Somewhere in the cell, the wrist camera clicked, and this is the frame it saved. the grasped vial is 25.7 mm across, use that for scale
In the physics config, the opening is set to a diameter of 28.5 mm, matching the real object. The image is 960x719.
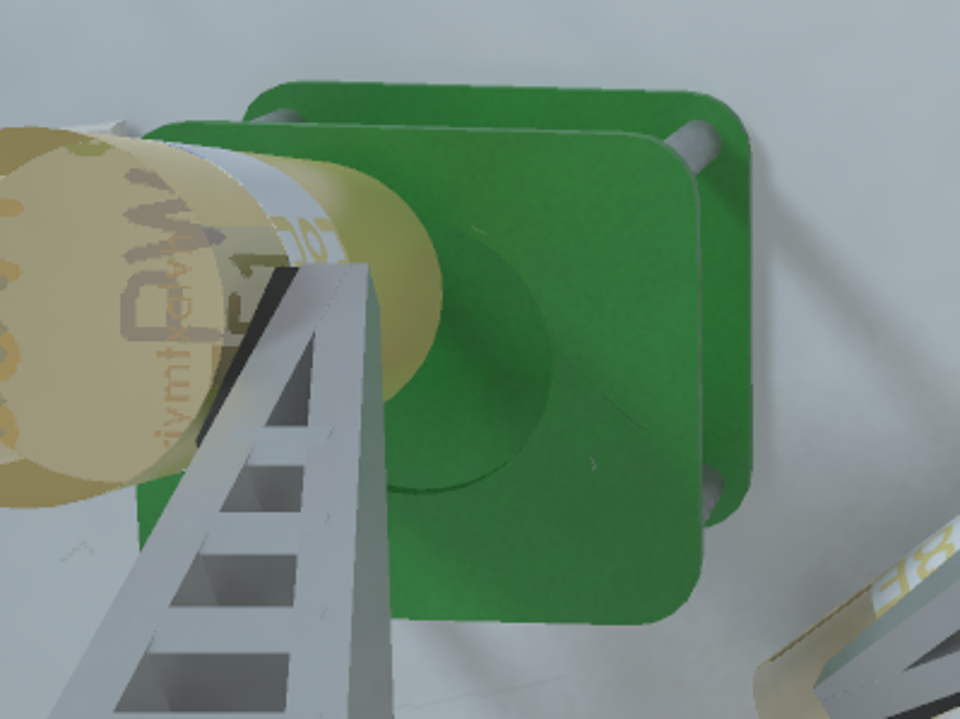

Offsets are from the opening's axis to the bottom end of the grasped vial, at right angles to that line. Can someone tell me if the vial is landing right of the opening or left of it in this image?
It's landing left of it.
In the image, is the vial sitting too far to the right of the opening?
No
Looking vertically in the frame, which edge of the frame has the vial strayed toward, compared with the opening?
The top edge
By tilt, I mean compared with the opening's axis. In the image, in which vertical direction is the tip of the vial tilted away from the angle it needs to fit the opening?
Down
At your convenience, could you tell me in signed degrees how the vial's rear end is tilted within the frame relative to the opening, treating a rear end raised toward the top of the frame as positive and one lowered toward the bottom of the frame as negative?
+11°
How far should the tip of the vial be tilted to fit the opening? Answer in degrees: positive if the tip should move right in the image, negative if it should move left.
+5°
